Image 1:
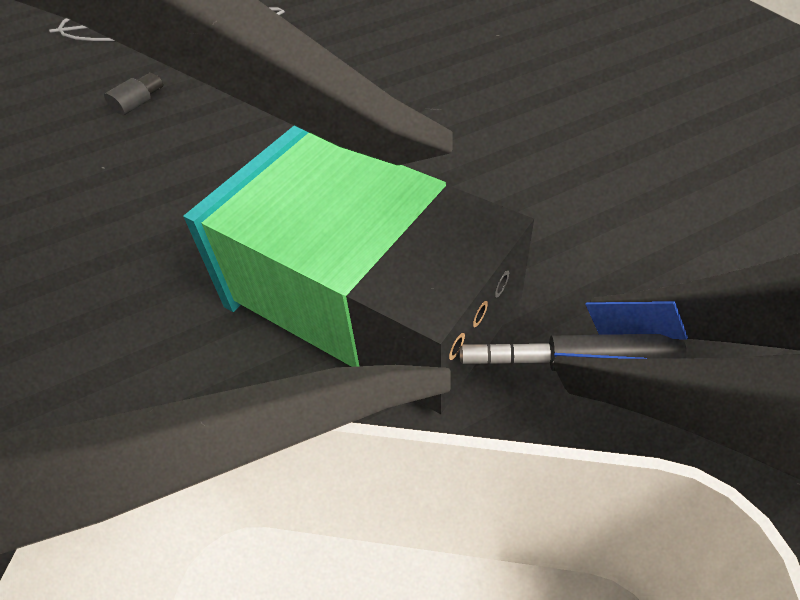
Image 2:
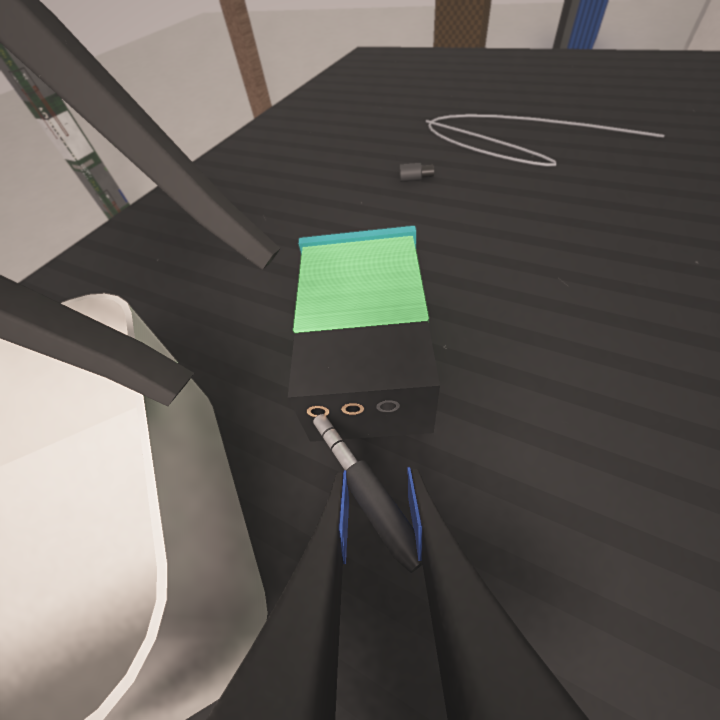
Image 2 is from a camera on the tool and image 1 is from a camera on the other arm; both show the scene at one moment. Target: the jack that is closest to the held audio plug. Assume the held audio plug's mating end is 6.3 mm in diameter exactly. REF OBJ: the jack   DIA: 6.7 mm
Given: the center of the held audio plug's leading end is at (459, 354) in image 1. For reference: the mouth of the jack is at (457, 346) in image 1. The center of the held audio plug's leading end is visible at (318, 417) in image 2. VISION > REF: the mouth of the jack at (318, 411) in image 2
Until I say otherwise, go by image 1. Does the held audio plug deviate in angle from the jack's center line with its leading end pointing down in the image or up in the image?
down
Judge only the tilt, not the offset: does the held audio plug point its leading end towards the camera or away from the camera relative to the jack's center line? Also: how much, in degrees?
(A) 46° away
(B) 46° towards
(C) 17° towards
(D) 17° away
C
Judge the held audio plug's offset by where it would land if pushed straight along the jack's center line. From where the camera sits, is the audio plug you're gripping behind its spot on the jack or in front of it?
Behind
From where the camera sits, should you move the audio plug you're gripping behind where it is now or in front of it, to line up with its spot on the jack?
In front
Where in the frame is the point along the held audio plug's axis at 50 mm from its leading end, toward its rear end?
(614, 352)
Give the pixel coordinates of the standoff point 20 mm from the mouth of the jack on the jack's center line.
(511, 373)
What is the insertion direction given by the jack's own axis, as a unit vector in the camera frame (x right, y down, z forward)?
[-0.83, -0.41, 0.38]
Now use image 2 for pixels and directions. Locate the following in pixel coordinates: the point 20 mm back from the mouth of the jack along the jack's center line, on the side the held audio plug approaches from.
(315, 454)
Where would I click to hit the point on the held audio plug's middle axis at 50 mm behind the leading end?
(382, 512)
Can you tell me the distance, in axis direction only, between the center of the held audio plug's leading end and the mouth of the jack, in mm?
1.3 mm
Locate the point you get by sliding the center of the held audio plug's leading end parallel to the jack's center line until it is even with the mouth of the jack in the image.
(318, 415)
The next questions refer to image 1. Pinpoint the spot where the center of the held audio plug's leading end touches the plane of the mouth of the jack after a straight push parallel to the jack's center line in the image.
(456, 352)
